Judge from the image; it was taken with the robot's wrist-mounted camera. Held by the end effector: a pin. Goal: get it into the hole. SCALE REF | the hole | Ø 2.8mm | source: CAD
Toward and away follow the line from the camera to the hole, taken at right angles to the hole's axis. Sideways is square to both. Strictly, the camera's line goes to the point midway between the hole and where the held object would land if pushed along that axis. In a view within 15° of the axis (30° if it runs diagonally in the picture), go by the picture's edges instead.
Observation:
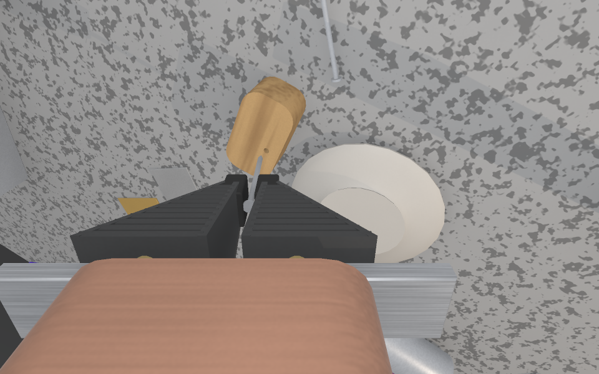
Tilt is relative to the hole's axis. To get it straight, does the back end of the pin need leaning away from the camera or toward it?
Away from the camera
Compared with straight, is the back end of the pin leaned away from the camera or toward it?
Toward the camera
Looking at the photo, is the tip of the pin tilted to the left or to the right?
To the left.
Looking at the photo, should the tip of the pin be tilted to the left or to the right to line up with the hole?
To the right.
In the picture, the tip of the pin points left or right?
left
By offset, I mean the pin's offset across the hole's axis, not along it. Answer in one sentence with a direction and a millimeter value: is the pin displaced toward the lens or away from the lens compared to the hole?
It is displaced 3.0 mm toward the lens.
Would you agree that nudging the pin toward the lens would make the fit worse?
Yes
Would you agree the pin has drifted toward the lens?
Yes
